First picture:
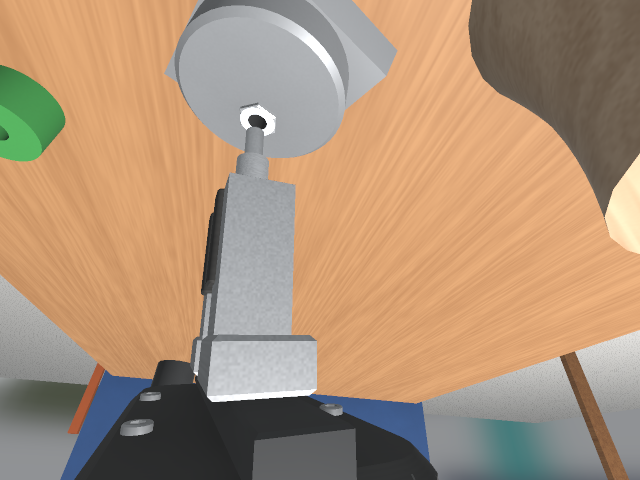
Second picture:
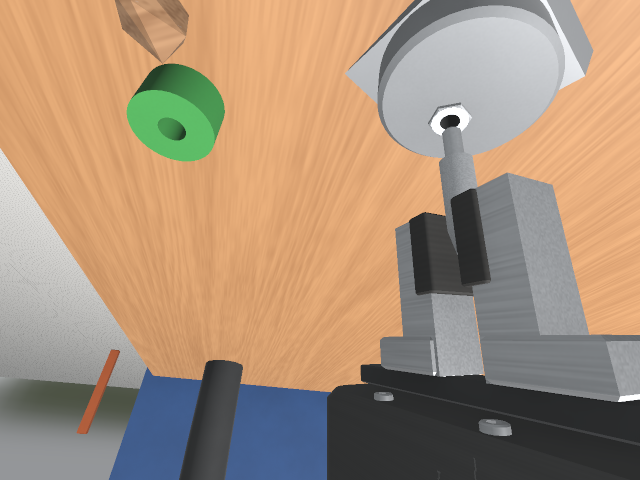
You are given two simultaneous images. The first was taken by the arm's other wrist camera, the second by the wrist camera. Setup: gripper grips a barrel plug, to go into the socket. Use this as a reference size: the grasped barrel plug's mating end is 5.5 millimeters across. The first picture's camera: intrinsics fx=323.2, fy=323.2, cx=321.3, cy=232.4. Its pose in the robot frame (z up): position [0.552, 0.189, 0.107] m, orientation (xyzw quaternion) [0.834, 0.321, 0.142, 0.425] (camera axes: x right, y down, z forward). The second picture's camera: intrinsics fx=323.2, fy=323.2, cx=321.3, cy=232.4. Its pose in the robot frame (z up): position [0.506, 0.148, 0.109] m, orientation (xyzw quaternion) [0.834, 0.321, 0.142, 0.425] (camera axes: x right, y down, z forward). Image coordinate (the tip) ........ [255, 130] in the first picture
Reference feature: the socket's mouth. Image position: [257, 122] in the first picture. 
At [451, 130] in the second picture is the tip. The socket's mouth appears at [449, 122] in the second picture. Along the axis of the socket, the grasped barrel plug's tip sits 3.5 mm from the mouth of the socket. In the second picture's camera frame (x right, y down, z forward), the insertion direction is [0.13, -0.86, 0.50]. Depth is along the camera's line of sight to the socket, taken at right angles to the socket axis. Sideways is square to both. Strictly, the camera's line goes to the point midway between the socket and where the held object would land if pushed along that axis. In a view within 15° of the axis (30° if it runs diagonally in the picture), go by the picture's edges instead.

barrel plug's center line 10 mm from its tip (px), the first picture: [253, 158]
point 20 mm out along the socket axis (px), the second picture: [454, 169]
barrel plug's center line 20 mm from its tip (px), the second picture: [459, 187]
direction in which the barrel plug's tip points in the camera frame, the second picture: [0.00, -0.95, 0.31]
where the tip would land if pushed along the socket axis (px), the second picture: [450, 122]
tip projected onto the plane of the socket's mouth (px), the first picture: [258, 122]
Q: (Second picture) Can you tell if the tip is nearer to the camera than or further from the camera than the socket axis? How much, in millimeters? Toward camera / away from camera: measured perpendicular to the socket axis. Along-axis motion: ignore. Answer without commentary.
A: further, 0.1 mm
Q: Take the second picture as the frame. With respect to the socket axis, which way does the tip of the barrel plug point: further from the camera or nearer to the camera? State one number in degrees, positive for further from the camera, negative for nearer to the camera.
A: -14.0
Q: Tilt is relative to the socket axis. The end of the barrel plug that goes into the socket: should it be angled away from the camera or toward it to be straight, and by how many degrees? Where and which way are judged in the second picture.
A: Away from the camera, 14.0°
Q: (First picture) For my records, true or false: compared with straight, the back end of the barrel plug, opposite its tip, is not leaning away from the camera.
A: False
